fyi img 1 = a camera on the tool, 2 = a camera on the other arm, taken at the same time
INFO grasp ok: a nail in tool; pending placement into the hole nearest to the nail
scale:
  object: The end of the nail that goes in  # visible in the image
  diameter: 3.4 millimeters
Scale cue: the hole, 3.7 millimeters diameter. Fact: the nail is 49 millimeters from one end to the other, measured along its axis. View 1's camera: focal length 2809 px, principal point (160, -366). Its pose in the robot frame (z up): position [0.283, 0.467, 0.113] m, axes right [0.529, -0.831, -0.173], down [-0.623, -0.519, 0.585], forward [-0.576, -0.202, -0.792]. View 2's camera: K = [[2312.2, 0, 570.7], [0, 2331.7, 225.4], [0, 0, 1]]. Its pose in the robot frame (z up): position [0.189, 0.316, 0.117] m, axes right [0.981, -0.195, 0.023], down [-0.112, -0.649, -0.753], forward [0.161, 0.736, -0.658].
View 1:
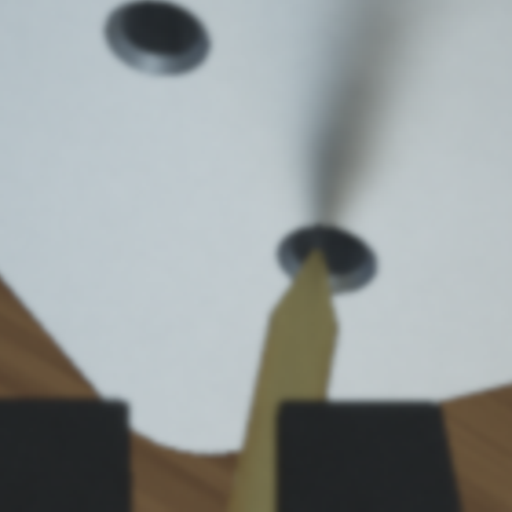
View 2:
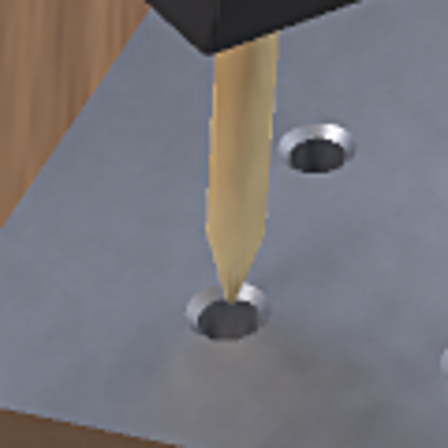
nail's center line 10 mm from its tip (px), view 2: (239, 160)
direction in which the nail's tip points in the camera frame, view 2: [-0.13, 0.81, 0.57]
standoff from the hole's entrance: 0.2 mm
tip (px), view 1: (317, 253)
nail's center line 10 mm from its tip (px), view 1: (289, 398)
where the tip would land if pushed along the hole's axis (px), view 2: (231, 303)
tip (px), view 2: (231, 301)
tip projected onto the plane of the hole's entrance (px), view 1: (317, 250)
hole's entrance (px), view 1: (327, 260)
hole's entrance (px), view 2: (228, 311)
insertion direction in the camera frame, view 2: [-0.02, 0.75, 0.66]

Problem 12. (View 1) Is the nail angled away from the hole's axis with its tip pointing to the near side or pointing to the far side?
far side

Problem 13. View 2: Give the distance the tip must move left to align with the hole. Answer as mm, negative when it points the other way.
+0.2
